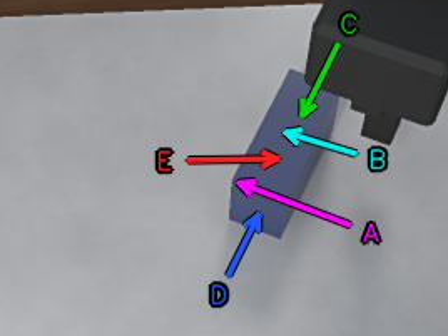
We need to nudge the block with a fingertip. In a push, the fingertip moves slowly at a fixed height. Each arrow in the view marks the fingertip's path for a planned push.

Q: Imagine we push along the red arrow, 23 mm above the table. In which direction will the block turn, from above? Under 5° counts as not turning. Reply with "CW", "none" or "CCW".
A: CCW
